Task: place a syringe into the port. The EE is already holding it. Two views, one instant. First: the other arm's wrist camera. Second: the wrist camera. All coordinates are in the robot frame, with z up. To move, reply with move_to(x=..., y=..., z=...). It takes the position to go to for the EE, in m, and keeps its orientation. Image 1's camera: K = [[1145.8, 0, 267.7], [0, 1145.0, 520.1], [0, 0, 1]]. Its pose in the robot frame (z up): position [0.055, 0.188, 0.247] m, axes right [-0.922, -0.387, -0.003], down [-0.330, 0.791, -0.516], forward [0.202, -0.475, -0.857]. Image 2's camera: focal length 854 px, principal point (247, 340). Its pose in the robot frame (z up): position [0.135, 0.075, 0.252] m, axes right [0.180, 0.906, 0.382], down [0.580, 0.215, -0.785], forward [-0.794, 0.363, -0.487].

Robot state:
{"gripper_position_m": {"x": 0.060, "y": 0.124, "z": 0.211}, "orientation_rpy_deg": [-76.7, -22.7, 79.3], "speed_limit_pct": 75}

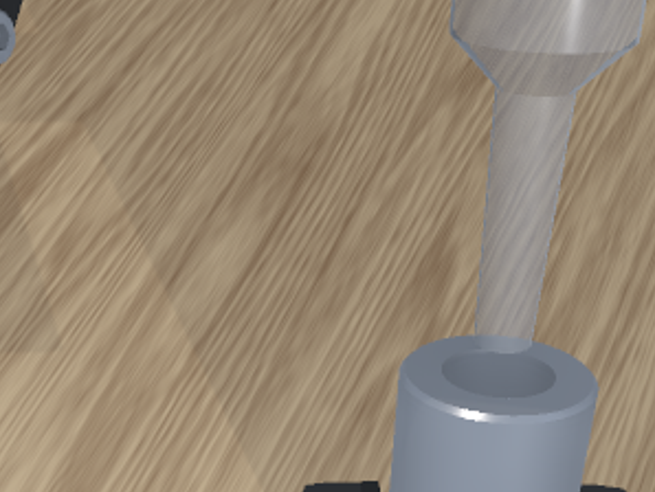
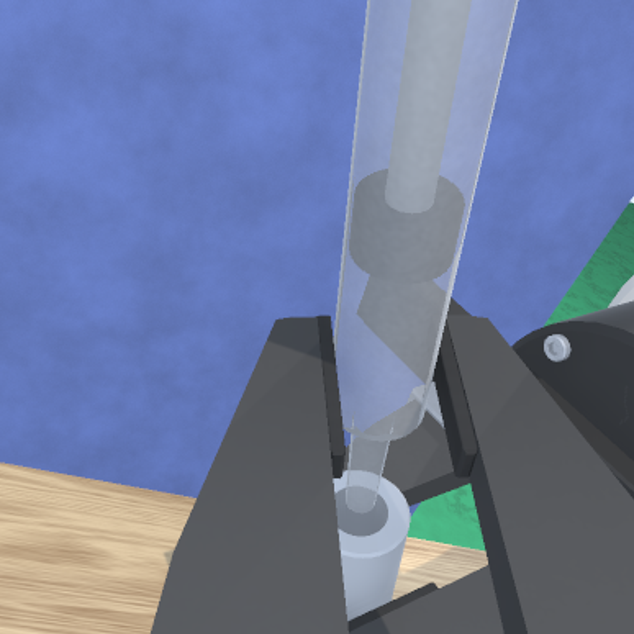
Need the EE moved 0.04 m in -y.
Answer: move_to(x=0.060, y=0.084, z=0.211)
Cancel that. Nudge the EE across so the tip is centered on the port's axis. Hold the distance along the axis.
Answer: move_to(x=0.060, y=0.124, z=0.211)
